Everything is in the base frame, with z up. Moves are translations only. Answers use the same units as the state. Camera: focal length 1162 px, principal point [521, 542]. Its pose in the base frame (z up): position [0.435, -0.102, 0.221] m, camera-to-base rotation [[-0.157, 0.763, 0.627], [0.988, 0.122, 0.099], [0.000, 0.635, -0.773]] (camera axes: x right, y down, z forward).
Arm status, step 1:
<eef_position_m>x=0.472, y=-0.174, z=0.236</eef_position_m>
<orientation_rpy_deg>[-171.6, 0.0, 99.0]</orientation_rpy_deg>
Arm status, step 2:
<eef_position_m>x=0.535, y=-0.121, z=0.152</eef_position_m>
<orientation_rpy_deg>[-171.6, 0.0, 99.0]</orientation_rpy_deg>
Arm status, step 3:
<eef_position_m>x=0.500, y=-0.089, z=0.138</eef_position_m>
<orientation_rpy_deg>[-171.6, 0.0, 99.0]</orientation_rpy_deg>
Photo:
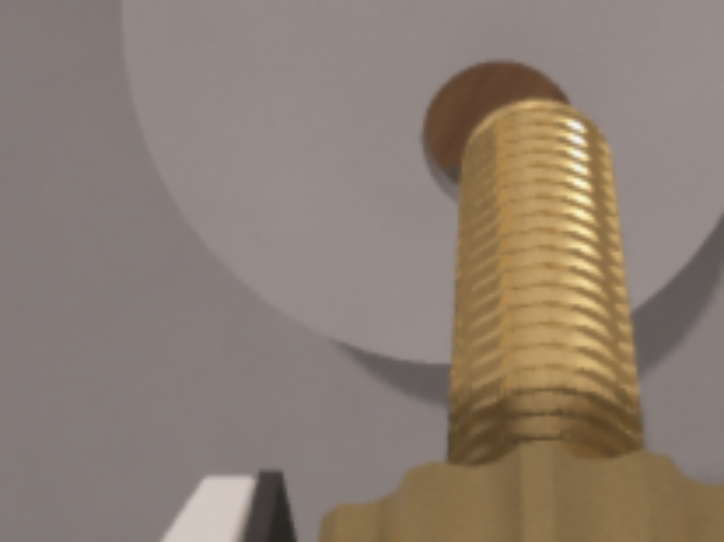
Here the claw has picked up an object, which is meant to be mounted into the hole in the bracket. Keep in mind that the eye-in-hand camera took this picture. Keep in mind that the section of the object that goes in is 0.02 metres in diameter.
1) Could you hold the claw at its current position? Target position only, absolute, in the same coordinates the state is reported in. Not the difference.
x=0.500, y=-0.089, z=0.138
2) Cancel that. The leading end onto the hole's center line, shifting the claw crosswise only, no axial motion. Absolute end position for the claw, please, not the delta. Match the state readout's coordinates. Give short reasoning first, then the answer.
Now at x=0.500, y=-0.089, z=0.138
Move by x=0.001, y=-0.005, z=0.000
x: 0.500 + 0.001 = 0.501
y: -0.089 - 0.005 = -0.094
z: 0.138 + 0.000 = 0.138
So: x=0.501, y=-0.094, z=0.138
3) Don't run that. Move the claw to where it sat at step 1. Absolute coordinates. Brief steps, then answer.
Now at x=0.500, y=-0.089, z=0.138
Move by x=-0.028, y=-0.085, z=0.098
x: 0.500 - 0.028 = 0.472
y: -0.089 - 0.085 = -0.174
z: 0.138 + 0.098 = 0.236
So: x=0.472, y=-0.174, z=0.236
